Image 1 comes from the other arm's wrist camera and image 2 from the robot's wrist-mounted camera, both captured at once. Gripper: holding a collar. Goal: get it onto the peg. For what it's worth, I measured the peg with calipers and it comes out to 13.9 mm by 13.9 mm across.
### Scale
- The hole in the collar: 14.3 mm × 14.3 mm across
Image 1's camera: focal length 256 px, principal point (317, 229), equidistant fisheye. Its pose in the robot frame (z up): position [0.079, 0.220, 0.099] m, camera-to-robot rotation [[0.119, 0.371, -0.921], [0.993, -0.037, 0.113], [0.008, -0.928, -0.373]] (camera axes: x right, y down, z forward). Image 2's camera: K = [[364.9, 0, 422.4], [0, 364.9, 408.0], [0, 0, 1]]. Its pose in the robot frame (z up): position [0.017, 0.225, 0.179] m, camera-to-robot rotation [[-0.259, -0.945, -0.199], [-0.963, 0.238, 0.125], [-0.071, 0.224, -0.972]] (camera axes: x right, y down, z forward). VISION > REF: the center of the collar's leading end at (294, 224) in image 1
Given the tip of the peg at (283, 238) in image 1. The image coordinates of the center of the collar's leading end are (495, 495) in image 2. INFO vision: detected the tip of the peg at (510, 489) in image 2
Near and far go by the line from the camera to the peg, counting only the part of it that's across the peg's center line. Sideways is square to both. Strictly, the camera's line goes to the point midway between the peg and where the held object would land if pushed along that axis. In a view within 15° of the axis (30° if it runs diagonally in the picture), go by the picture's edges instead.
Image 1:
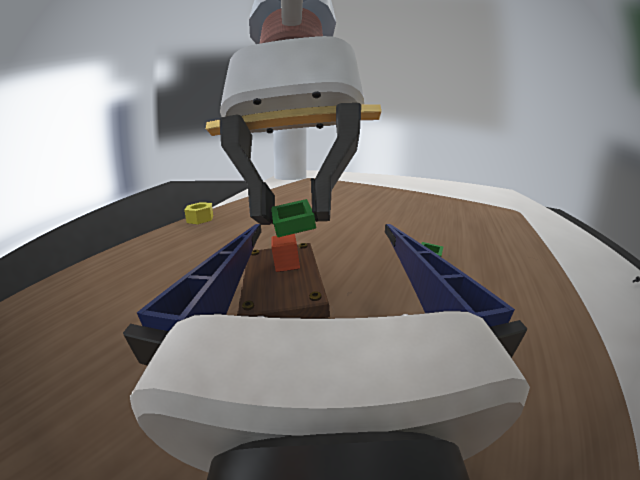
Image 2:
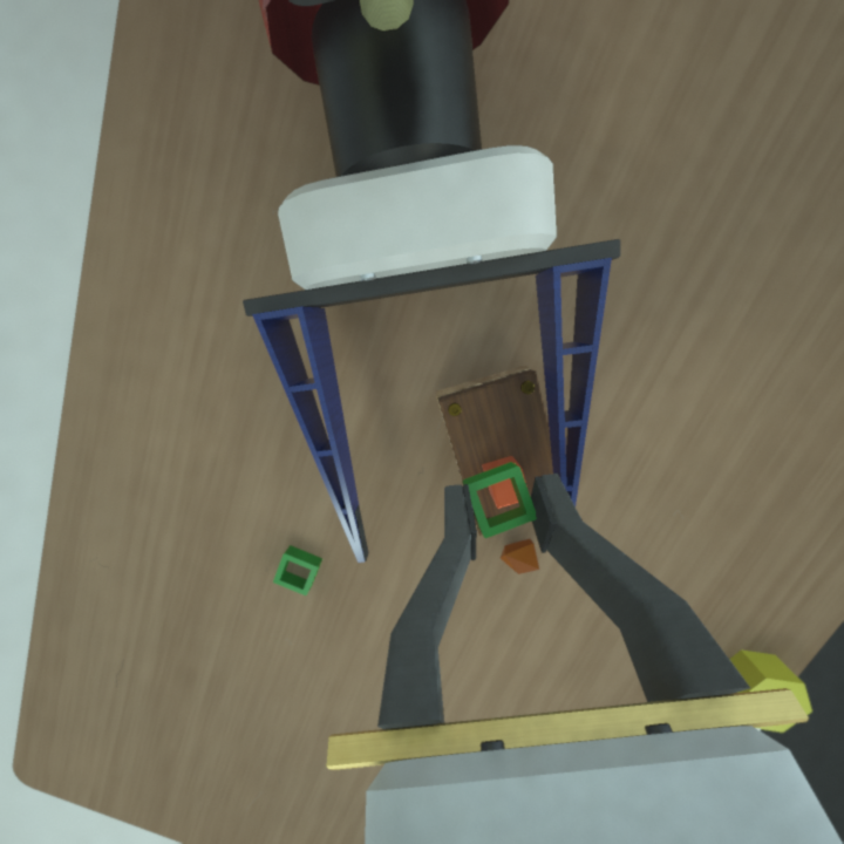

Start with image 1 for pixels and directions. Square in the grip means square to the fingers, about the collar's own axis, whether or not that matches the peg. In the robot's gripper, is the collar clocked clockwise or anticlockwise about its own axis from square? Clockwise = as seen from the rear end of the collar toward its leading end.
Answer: Anticlockwise
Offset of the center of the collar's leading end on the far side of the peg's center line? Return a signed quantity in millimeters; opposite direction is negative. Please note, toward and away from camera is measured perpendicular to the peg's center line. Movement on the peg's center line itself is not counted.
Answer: -4.0
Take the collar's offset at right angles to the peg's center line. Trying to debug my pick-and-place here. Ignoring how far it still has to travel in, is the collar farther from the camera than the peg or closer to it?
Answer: Closer
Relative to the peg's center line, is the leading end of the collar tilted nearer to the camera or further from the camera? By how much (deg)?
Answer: 7.5 degrees further
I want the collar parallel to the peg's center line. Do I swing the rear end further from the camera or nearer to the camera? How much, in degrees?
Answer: 7.5 degrees further
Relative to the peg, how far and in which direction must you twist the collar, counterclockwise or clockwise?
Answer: Twist it 2.7° clockwise.
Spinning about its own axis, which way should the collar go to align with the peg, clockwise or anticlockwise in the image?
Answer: It should go clockwise.
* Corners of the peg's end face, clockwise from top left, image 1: (272, 236), (293, 233), (294, 241), (272, 244)
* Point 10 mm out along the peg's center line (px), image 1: (280, 222)
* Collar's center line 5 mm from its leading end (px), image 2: (499, 499)
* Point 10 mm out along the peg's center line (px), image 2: (517, 500)
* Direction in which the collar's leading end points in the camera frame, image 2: [-0.05, -0.05, 1.00]
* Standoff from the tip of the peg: 9.3 mm
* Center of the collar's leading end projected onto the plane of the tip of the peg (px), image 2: (490, 485)
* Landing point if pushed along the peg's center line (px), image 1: (296, 239)
